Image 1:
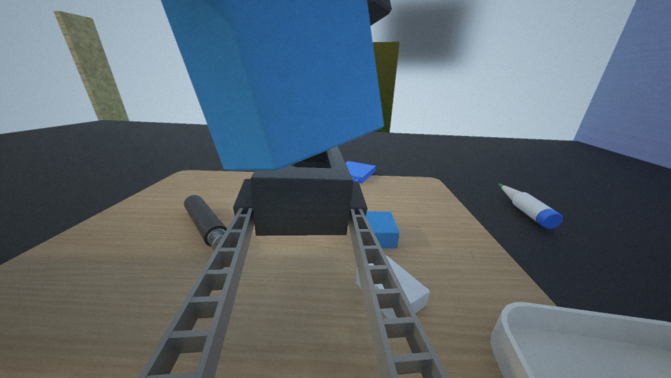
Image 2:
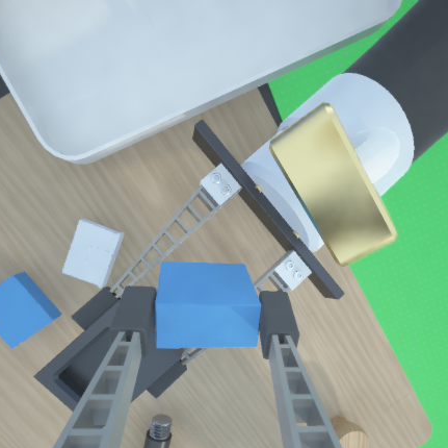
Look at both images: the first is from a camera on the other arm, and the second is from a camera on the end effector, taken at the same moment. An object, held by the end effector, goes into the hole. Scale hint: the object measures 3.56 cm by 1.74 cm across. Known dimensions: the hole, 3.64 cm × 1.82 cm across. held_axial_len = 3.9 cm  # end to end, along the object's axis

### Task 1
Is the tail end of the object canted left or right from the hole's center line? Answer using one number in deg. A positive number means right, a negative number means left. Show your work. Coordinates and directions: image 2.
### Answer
Leading end at (203, 281)
30 mm back along its center line: (207, 314)
If it were straight, that would be at (202, 290)
The difference has a component of 4.8 px right
At about 2.81 px/mm, that's 4.8 / 2.81 = 1.7 mm
Its tail end leans asin(1.7 / 30) = 3° that way, so its leading end points left
Final answer: 3
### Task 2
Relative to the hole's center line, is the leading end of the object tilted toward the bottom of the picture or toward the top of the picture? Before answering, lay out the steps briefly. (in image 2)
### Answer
Leading end at (203, 281)
30 mm back along its center line: (207, 314)
If it were straight, that would be at (202, 290)
The difference has a component of 24.8 px toward the bottom of the picture
At about 2.75 px/mm, that's 24.8 / 2.75 = 9.0 mm
Its tail end leans asin(9.0 / 30) = 17° that way, so its leading end points toward the top of the picture
Final answer: up
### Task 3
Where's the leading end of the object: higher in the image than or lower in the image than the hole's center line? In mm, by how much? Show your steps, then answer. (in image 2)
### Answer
Leading end at (203, 281), hole at (95, 366)
Gap along the axis ≈ 25.0 mm
Pushed straight in, it lands at (204, 275)
Its miss has a component of 88.2 px toward the top of the picture
Scale that way ≈ 1.95 px/mm
Offset = 88.2 / 1.95 = 45.2 mm
Final answer: higher, 45.2 mm
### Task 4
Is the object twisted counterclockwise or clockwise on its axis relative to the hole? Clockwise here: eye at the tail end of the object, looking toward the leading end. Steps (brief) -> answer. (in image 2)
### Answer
Across its leading end, its midline runs from (162, 280) to (242, 281)
Matched to the hole, that would run from (174, 305) to (233, 255)
So it's rolled about 44° clockwise
Final answer: clockwise
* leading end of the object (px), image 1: (315, 146)
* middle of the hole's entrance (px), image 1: (312, 154)
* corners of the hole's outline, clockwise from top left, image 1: (296, 144), (326, 146), (332, 166), (294, 165)
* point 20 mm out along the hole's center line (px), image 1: (313, 116)
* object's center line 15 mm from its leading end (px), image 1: (298, 73)
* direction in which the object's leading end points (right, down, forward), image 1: [0.20, 0.93, 0.32]
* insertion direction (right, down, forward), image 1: [-0.08, 0.90, 0.44]
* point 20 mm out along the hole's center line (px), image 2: (82, 381)
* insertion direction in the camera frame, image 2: [-0.12, -0.16, 0.98]
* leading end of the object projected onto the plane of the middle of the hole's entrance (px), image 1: (311, 235)
